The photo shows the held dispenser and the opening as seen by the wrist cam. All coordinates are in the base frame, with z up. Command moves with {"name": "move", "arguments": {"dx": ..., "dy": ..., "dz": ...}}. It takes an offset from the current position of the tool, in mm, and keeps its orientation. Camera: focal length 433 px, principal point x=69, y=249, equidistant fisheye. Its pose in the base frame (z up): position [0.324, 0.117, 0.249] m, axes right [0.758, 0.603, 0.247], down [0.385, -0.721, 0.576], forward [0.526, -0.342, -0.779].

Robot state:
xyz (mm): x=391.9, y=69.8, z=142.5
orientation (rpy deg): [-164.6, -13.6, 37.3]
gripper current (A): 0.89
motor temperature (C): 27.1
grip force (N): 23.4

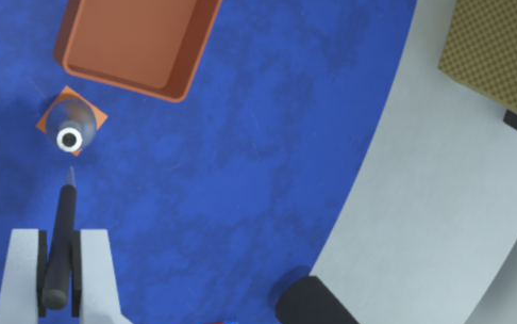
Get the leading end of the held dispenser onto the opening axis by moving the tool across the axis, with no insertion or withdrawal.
{"name": "move", "arguments": {"dx": -4.8, "dy": 3.5, "dz": -1.7}}
